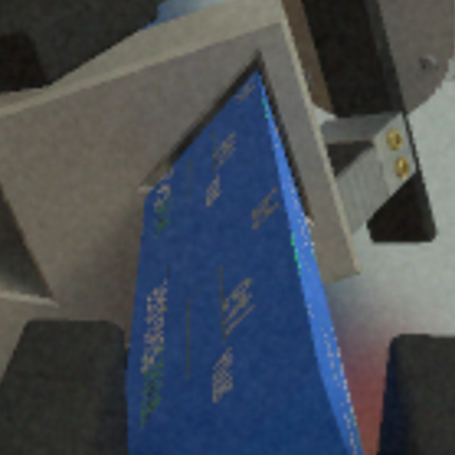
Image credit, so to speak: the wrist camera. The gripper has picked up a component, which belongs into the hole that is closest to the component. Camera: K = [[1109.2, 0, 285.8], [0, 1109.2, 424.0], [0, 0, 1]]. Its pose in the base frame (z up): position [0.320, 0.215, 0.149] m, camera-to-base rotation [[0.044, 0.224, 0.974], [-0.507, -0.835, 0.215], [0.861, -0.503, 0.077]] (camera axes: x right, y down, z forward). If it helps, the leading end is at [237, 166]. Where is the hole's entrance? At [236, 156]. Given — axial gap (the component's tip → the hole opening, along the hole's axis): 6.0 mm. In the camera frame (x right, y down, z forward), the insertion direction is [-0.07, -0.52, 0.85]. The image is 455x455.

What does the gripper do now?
It's lined up and straight, so guide it straight in.
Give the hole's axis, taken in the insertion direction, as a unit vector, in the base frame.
[0.71, 0.65, 0.27]
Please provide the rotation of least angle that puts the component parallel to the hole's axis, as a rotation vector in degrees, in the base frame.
[0, 0, 0]
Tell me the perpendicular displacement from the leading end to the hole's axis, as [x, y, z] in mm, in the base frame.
[0.0, 0.0, 0.1]
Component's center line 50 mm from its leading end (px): [249, 278]
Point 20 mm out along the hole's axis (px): [240, 192]
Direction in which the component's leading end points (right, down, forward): [-0.07, -0.52, 0.85]
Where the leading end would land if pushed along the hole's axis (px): [236, 156]
